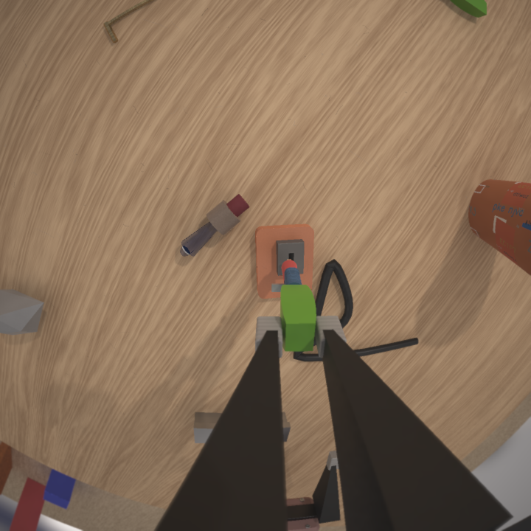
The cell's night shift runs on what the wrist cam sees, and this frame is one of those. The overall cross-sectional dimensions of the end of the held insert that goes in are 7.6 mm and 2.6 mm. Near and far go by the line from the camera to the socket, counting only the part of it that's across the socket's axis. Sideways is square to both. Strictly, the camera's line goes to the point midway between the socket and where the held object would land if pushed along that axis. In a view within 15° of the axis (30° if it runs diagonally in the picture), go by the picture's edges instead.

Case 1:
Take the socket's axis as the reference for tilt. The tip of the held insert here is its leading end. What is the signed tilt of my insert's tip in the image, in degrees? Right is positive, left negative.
6.8°
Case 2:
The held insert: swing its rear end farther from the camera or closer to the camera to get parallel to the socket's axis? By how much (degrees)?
farther, 4.9 deg
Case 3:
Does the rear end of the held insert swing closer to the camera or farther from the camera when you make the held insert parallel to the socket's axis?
farther
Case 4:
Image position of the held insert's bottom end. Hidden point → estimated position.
(288, 263)
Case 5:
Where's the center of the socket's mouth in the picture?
(291, 259)
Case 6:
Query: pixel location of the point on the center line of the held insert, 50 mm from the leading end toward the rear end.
(294, 302)
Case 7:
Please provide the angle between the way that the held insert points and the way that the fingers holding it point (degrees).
0.0 deg
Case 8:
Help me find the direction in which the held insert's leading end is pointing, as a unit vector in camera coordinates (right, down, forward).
[0.01, -0.37, 0.93]
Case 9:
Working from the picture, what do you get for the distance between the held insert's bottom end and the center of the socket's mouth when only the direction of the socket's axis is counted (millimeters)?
6.6 mm
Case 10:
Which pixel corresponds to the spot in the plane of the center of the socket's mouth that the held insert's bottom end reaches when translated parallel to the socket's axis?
(286, 259)
